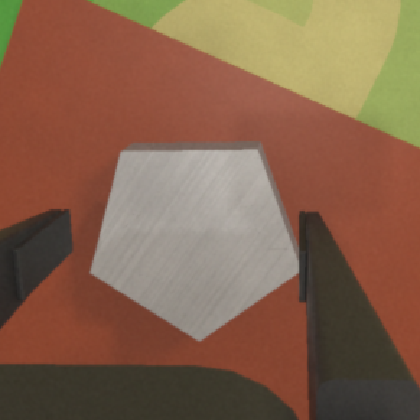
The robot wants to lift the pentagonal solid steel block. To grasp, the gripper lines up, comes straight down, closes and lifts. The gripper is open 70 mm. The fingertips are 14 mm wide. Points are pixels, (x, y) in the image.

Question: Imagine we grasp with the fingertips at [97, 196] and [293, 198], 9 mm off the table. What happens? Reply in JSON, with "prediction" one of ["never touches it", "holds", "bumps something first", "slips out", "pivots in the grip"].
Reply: {"prediction": "holds"}
